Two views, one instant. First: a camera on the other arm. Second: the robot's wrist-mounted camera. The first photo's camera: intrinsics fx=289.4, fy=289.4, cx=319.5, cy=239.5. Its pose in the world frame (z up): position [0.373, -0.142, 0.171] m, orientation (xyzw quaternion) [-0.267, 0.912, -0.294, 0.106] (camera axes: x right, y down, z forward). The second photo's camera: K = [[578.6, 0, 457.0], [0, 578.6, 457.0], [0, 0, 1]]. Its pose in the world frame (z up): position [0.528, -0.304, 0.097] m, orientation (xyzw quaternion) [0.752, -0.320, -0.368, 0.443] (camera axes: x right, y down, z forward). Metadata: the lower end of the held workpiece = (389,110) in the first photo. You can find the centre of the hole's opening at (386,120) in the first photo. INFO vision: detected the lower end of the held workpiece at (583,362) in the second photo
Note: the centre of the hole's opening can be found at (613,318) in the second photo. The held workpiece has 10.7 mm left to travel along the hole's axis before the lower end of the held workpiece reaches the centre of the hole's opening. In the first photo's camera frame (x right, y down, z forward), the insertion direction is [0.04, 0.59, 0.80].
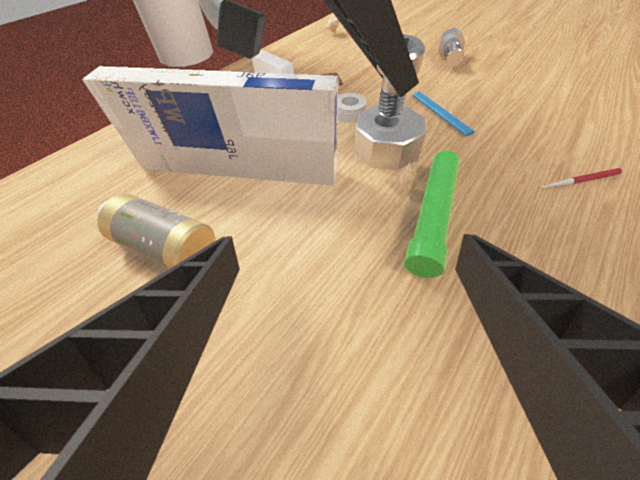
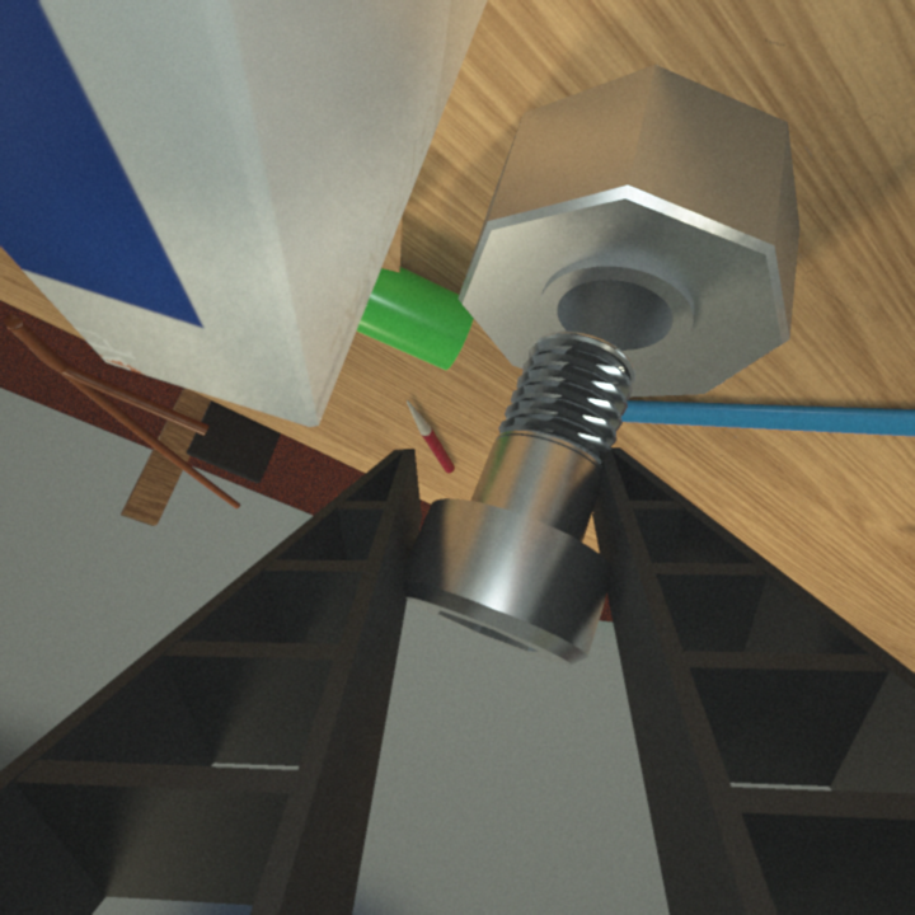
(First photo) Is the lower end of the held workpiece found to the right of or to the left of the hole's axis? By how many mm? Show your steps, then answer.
Tip at (389,110), hole at (386,120)
Gap along the axis ≈ 10.7 mm
Pushed straight in, it lands at (387,122)
Its miss has a component of 1.2 px to the right
Scale that way ≈ 1.18 px/mm
Offset = 1.2 / 1.18 = 1.0 mm
Answer: 1.0 mm right
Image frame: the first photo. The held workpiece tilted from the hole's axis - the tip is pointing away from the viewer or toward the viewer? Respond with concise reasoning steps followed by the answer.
Tip at (389,110)
10 mm back along its center line: (391,99)
If it were straight, that would be at (391,98)
The difference has a component of 0.6 px toward the viewer
At about 0.65 px/mm, that's 0.6 / 0.65 = 0.9 mm
Its tail end leans asin(0.9 / 10) = 5° that way, so its tip points away from the viewer
Answer: away
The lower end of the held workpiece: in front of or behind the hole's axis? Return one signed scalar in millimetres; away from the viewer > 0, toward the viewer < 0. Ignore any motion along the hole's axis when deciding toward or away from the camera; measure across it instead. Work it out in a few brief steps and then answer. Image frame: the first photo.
The first photo: tip at (389,110), hole at (386,120)
The second photo: tip at (583,362), hole at (613,318)
Let g be the gap along the axis, d the offset away from the first photo's camera, and s the offset to the right in the first photo
s ≈ 1.0 mm
In the first photo it looks 7.4 mm out along the axis: 0.86 g + 0.51 d = 7.4
In the second photo it looks -3.5 mm across the axis (right is positive): 0.94 d - 0.33 s = -3.5
Solving: g = 10.6 mm, d = -3.4 mm
Answer: -3.4
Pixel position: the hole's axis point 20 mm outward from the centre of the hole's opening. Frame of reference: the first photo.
(390,97)
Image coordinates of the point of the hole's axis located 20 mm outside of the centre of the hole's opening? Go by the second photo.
(592,411)
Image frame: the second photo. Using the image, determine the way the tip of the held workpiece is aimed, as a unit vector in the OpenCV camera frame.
[0.37, -0.87, 0.32]
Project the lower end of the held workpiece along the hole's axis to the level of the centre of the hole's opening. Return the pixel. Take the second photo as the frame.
(594,314)
